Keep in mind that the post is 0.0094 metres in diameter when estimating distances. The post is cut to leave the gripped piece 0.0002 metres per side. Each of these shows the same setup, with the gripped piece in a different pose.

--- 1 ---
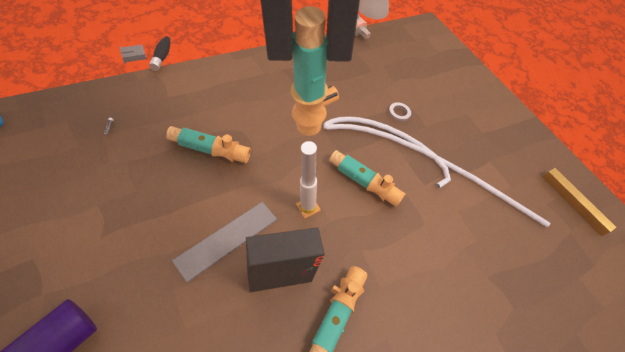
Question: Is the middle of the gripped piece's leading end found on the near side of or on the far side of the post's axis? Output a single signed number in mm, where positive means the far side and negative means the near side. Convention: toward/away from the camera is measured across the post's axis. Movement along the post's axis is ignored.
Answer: 0

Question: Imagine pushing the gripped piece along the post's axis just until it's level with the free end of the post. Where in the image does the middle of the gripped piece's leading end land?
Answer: (308, 147)

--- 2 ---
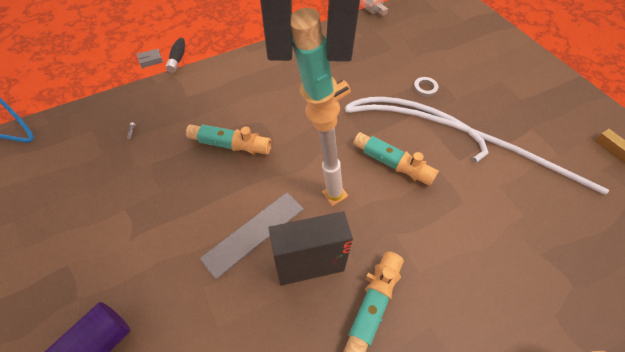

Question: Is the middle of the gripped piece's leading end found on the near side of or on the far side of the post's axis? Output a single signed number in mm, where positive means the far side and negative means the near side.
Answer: 0

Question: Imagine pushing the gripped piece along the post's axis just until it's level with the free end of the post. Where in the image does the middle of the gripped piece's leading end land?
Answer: (325, 127)

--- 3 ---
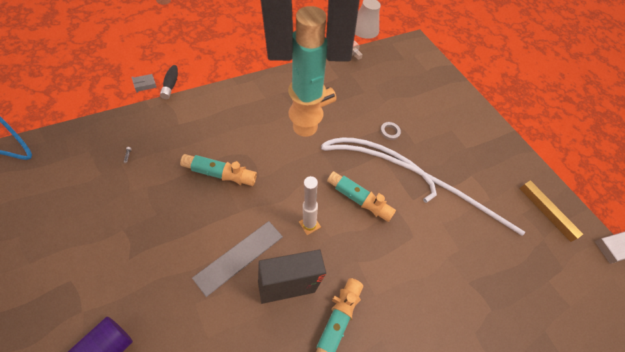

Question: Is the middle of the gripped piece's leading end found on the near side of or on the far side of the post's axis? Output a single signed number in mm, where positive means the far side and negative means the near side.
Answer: 3

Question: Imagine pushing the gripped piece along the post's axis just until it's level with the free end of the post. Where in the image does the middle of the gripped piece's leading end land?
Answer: (305, 178)

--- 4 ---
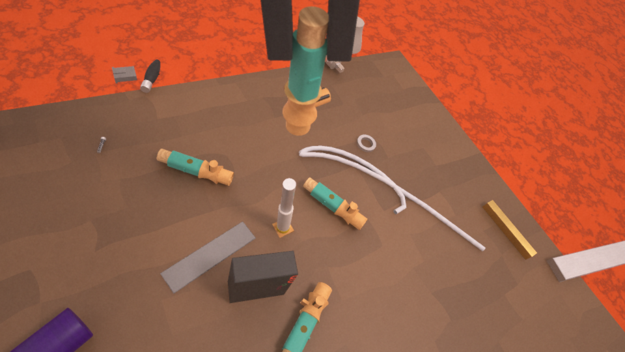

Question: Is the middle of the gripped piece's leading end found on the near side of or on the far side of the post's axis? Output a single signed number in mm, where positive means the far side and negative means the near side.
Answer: 0

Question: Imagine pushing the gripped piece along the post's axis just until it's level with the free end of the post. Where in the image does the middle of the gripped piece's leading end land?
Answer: (289, 184)

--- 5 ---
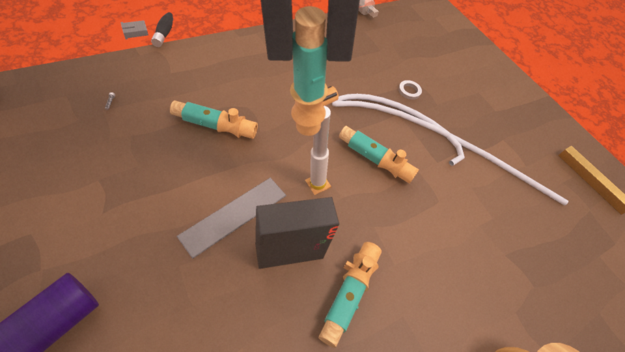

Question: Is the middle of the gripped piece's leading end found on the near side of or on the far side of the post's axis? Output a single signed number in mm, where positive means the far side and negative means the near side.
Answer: -12

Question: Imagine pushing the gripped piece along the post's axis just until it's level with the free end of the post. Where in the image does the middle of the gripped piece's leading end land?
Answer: (308, 128)
